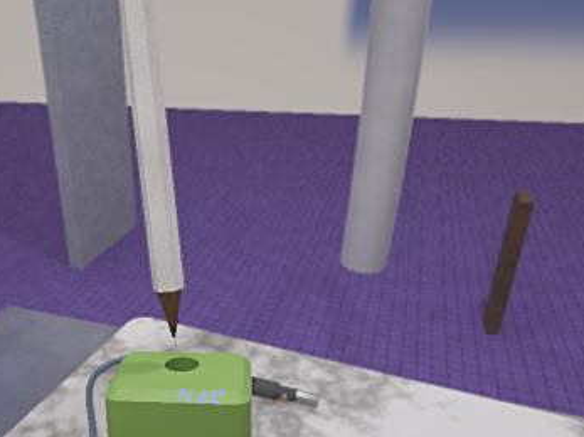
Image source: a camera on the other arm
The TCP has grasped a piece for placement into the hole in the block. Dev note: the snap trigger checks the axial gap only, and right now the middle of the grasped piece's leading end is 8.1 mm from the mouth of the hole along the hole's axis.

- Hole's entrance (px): (181, 364)
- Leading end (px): (174, 337)
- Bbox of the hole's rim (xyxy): [164, 357, 199, 371]
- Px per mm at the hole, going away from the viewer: 1.5
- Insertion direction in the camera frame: [0.03, 0.96, 0.27]
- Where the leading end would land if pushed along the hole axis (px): (175, 364)
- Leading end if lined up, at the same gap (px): (181, 337)

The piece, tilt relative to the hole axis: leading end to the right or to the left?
Right

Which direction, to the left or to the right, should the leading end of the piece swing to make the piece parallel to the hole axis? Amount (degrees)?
Left, 4.4 deg

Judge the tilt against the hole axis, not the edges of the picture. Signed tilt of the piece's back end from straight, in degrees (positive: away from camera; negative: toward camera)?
+3.5°

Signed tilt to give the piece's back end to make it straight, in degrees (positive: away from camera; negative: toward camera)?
-3.5°
